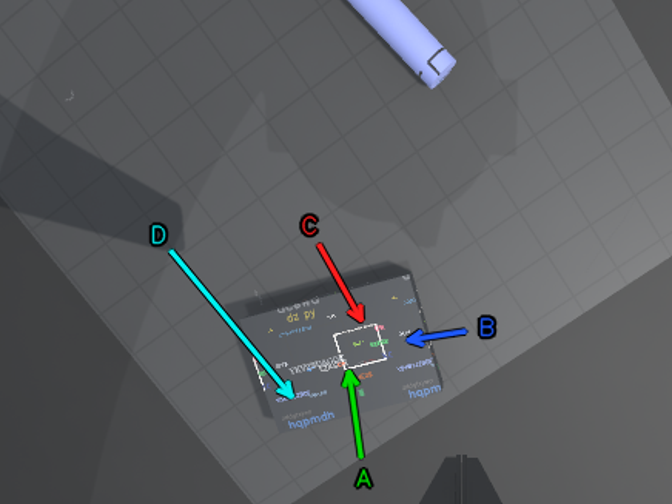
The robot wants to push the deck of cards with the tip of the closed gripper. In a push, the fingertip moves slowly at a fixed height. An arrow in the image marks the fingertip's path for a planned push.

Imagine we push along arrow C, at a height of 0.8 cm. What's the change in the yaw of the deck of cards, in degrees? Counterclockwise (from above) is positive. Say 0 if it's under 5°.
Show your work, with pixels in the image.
The push goes from (319, 245) to (361, 319).
In the image, it goes mostly down.
The center of mass is at (345, 352).
The push's line passes right of the center of mass.
Pushing down, right of the center of mass, turns it clockwise.
Answer: -20
